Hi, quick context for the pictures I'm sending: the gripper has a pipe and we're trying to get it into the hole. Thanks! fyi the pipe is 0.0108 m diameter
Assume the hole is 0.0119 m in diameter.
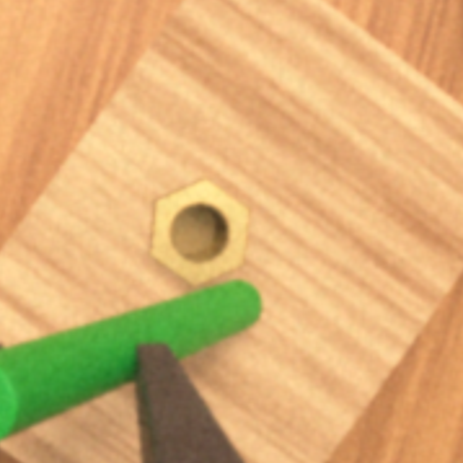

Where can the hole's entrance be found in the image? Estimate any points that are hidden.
(200, 232)
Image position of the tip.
(237, 305)
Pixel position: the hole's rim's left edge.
(172, 233)
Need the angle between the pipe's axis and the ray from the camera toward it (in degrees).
16
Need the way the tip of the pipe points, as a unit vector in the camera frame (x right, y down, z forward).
[0.39, 0.02, 0.92]
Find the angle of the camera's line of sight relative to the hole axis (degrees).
7
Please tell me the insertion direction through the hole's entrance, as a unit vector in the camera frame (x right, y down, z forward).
[0.00, 0.01, 1.00]
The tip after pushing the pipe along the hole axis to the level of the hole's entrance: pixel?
(236, 303)
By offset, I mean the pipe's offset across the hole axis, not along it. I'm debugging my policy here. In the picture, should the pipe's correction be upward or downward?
Upward
